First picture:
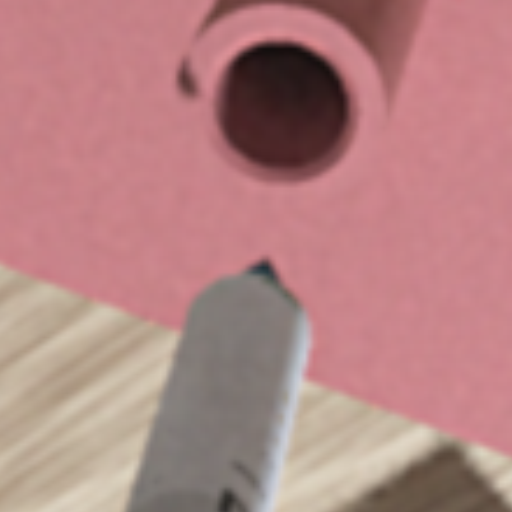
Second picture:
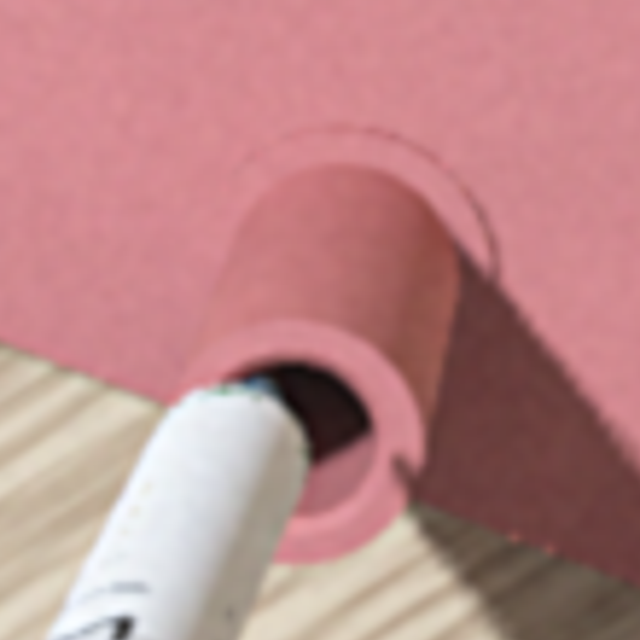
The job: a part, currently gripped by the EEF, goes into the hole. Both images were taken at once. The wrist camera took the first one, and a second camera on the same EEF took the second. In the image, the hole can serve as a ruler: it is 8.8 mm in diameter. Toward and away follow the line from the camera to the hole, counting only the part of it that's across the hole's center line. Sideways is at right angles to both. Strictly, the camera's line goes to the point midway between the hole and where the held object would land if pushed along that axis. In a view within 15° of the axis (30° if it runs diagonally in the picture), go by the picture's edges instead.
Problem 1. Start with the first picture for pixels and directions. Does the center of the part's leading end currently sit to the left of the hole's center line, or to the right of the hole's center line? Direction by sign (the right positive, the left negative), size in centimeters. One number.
0.28
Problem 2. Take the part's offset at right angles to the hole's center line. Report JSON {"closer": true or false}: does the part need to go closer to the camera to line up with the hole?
{"closer": true}
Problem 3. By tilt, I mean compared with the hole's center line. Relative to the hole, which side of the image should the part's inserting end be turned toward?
Right
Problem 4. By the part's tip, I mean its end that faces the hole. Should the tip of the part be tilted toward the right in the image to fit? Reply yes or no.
yes
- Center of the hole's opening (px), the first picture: (279, 108)
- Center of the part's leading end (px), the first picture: (265, 263)
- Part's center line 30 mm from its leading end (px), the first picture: (222, 423)
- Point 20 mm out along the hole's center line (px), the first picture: (242, 194)
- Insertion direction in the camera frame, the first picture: [-0.06, -0.35, 0.94]
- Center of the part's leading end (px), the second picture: (265, 384)
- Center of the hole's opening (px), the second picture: (293, 443)
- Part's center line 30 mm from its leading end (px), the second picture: (182, 562)
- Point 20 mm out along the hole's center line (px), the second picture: (259, 556)
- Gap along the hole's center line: 1.23 cm
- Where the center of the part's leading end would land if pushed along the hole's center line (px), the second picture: (286, 321)
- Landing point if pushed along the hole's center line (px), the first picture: (287, 208)
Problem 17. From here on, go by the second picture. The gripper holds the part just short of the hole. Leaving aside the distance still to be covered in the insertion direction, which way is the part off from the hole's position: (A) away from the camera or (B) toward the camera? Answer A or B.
B
